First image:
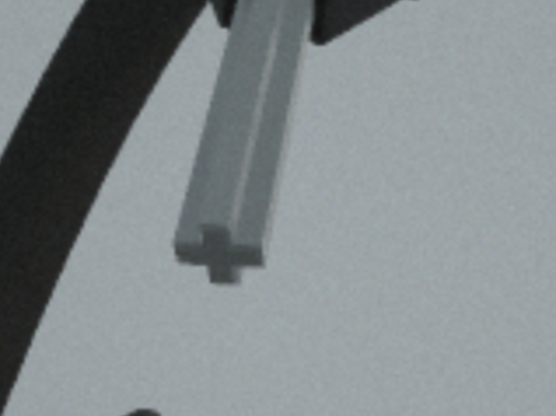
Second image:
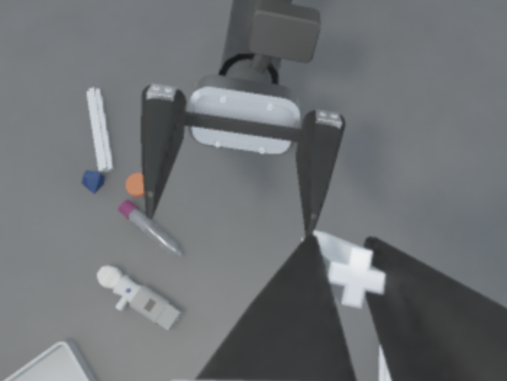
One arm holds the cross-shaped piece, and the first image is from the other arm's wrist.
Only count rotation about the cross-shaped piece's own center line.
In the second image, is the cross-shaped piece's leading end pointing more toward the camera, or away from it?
Away

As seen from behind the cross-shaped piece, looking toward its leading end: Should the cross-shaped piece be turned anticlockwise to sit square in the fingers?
Yes

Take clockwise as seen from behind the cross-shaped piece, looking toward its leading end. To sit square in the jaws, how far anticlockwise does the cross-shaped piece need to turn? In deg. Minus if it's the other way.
11
